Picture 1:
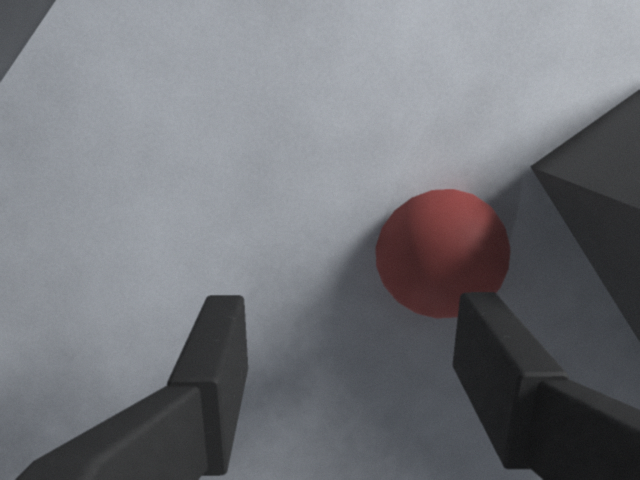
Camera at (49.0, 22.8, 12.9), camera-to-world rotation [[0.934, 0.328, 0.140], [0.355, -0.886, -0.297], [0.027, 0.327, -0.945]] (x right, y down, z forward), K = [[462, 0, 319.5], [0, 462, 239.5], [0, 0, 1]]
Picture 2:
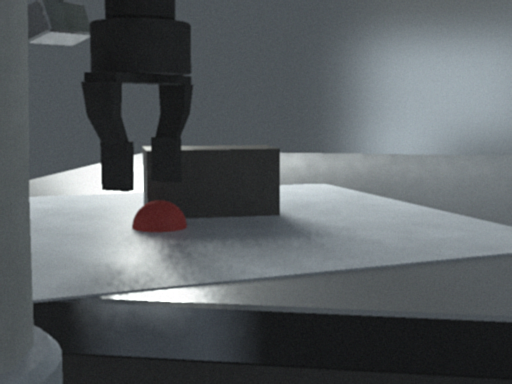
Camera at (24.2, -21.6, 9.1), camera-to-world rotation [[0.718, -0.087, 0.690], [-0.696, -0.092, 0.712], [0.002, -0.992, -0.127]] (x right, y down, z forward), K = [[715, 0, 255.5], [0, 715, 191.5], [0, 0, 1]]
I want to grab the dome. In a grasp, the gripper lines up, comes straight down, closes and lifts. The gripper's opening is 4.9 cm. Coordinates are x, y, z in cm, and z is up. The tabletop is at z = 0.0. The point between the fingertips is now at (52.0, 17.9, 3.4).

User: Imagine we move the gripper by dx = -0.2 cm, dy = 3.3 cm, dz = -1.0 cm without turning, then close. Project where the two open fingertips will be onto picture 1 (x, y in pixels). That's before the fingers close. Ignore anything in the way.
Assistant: (288, 194) and (498, 192)

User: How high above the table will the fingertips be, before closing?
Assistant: 2.4 cm

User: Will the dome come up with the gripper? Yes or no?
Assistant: No
